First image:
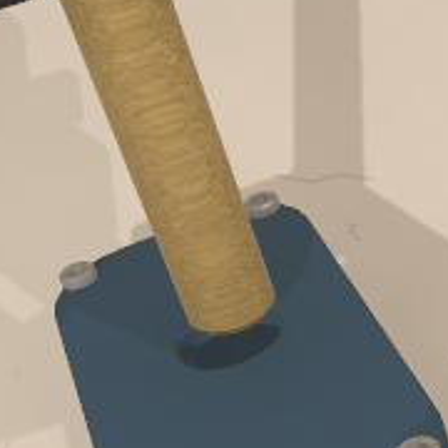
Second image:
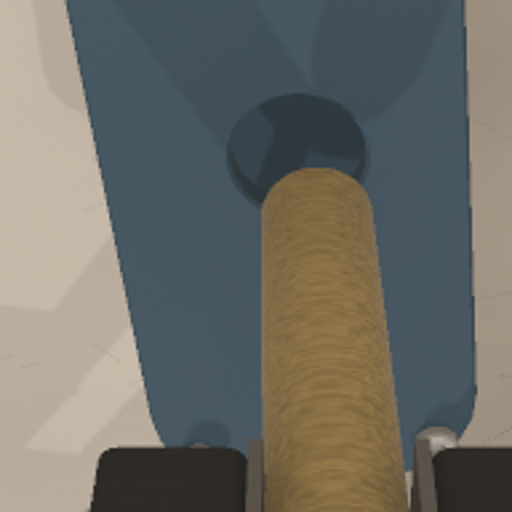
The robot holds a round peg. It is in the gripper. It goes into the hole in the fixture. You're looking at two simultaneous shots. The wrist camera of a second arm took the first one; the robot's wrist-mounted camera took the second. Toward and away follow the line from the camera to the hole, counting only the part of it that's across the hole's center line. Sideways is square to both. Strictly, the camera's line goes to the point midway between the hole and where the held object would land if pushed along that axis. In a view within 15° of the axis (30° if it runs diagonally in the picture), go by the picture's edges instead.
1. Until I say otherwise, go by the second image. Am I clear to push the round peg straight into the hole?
No. Move the round peg 2 mm to the left and 4 mm toward the viewer. Then guide it straight in.
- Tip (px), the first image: (235, 315)
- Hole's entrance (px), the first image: (229, 334)
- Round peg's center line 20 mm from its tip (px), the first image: (187, 187)
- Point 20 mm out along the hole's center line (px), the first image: (179, 214)
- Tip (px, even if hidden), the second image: (316, 210)
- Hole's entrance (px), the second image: (298, 157)
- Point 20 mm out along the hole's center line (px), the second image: (298, 254)
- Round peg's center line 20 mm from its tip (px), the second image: (322, 308)
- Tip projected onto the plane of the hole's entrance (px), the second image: (315, 187)
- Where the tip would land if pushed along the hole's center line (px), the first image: (246, 343)
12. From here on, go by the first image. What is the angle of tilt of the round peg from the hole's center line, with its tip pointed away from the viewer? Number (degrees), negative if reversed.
-2
